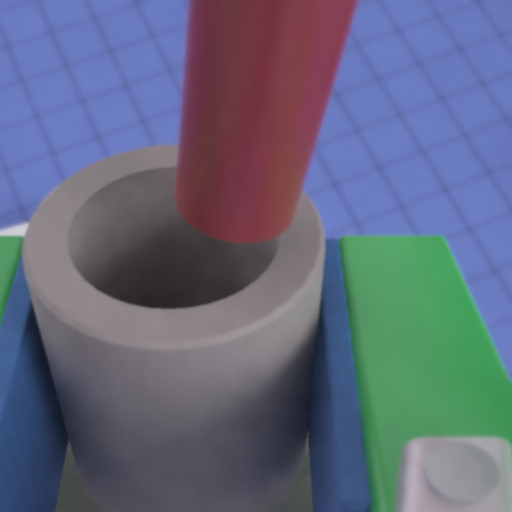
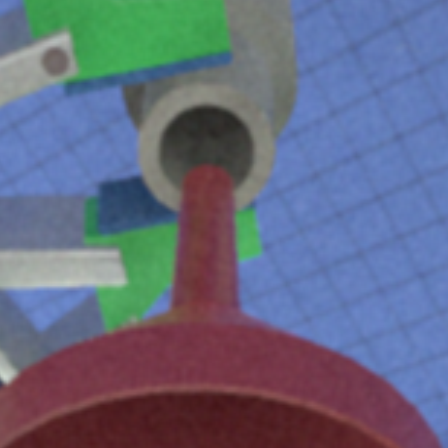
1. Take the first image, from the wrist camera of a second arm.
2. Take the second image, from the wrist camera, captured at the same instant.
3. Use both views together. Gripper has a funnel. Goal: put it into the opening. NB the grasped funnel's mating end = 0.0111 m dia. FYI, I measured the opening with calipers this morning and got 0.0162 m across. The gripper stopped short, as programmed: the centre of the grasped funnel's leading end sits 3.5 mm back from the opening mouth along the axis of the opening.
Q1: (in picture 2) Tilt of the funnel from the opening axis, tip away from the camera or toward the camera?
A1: toward
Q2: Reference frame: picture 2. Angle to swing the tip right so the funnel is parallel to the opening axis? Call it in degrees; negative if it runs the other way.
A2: +1
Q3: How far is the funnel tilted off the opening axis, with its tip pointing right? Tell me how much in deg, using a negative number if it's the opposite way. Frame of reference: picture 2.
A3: -1
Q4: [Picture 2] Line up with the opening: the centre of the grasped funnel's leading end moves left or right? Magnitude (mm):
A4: left, 0.5 mm
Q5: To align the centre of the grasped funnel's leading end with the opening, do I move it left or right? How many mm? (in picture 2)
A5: left, 0.5 mm
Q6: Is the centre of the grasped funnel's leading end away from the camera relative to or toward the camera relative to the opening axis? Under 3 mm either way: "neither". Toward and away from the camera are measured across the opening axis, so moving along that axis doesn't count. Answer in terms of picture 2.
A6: away
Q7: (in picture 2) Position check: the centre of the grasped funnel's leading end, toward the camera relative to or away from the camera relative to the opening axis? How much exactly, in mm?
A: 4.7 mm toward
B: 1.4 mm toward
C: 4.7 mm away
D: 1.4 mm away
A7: C
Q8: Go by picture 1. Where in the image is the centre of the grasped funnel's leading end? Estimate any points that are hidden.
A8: (235, 200)
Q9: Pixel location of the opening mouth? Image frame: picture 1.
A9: (174, 232)
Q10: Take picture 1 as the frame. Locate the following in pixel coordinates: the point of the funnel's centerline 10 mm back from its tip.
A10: (257, 81)
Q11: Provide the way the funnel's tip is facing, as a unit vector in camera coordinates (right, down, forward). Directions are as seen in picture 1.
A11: [-0.15, 0.63, 0.76]
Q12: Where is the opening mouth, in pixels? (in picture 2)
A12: (206, 153)
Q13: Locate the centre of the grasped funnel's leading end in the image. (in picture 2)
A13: (207, 189)
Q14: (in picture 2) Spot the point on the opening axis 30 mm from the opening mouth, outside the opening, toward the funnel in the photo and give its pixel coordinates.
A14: (202, 235)
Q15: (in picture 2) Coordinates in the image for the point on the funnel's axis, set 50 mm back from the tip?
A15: (203, 391)
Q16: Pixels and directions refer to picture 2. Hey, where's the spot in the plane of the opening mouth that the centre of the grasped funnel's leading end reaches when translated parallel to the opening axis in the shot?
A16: (208, 180)
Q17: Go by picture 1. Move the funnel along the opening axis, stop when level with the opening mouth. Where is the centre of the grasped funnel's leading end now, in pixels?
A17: (236, 236)
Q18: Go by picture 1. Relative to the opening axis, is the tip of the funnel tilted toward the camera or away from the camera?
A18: away
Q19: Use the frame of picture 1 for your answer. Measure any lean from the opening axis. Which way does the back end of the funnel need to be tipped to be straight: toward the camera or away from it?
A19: The back end needs to be tipped away from the camera.
